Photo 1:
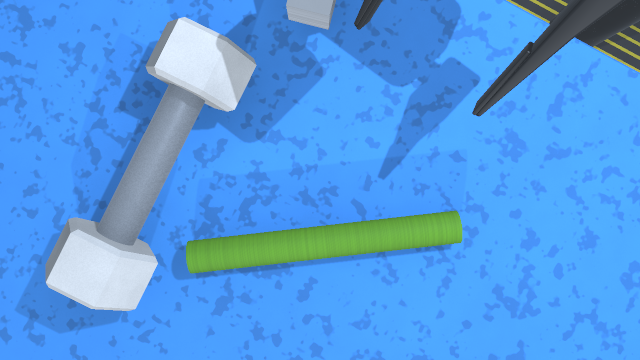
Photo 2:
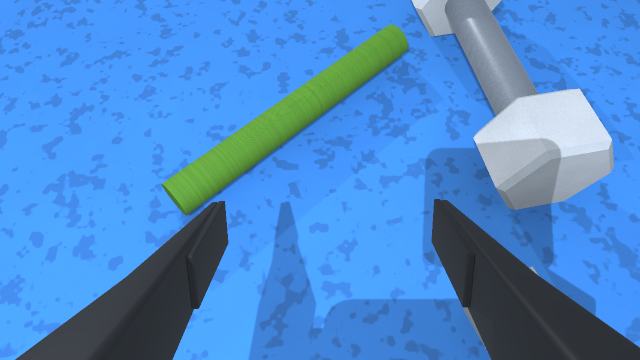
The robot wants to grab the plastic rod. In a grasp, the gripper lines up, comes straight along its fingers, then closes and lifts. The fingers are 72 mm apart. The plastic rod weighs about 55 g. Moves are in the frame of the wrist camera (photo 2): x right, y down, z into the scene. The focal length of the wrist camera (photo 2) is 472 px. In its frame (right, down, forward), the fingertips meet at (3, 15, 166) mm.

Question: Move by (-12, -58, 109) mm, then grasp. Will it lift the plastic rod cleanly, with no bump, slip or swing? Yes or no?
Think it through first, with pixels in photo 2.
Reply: Open fingertips: (242, 106) and (366, 105)
Their height above the table: 17 mm
Way in: clear.
The fingers overlap it by 16 mm from their tips.
They meet a corner or a slope.
That's too steep for friction to hold.
Answer: No
